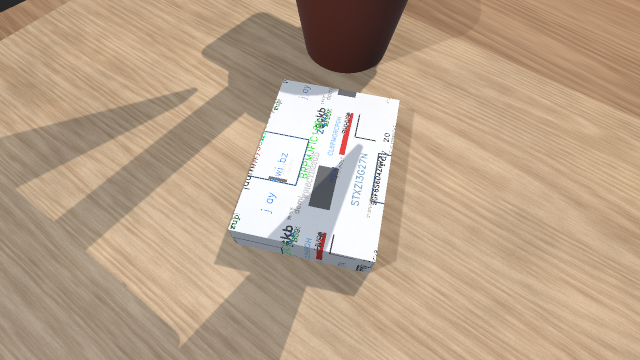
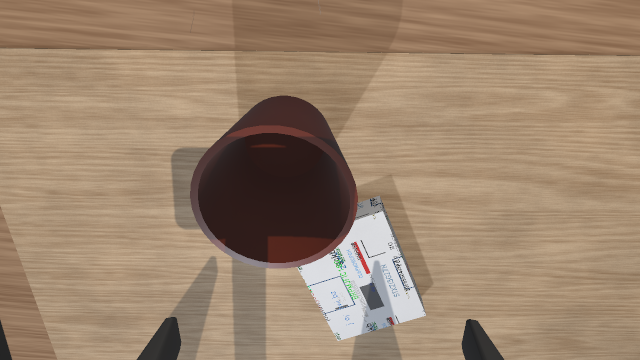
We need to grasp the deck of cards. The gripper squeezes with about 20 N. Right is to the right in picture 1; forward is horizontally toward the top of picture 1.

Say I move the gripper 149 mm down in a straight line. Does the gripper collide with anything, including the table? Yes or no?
Yes
